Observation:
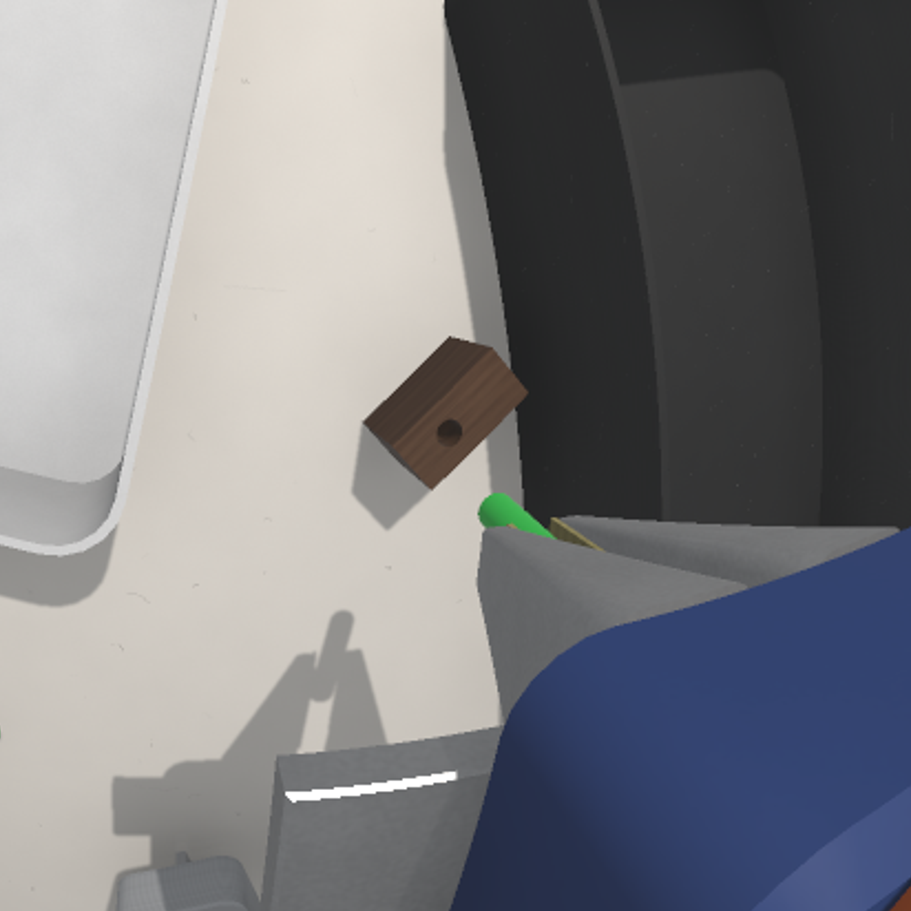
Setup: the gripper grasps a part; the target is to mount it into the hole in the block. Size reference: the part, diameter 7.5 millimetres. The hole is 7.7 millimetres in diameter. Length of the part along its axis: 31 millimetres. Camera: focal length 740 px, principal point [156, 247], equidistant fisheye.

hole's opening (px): [449, 433]
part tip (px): [495, 510]
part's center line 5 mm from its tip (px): [504, 519]
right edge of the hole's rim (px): [462, 432]
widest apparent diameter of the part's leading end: 38 px
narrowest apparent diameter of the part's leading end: 31 px
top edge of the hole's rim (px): [450, 419]
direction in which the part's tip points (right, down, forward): [0.08, -0.01, 1.00]
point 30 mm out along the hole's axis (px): [495, 460]
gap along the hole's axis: 56.7 mm
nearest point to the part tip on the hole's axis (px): [549, 492]
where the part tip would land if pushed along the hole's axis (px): [407, 444]
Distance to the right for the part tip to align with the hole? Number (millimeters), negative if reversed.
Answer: 11.9
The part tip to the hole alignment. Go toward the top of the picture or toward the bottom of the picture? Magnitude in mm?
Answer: up, 2.5 mm
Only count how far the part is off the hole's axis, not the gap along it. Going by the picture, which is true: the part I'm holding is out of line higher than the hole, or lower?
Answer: lower
